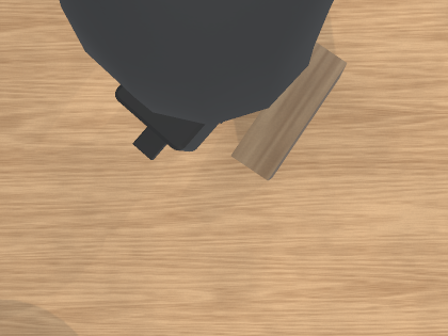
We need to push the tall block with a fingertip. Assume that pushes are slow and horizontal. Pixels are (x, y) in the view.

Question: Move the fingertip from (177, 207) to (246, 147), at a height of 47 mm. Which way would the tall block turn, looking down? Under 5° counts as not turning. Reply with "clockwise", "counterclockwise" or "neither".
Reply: neither
